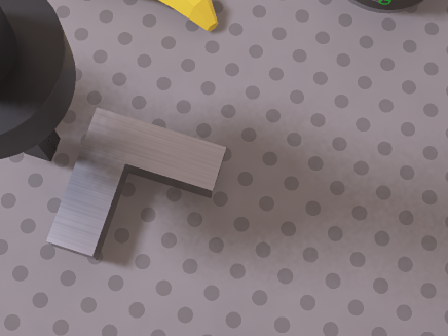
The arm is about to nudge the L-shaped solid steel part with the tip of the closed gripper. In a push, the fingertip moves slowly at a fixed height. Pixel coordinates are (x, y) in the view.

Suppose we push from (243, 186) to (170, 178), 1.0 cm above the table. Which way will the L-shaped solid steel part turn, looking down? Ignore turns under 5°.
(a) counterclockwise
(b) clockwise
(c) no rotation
c
